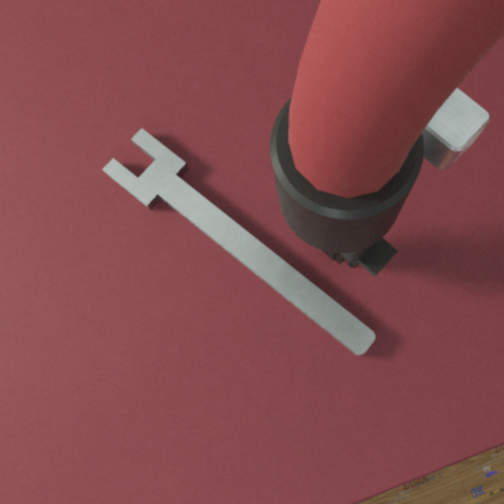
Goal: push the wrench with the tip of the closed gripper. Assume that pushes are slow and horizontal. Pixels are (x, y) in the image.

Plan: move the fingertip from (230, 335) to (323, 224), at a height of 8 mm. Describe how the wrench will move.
It slides, and turns counterclockwise by about 30° (seen from above).
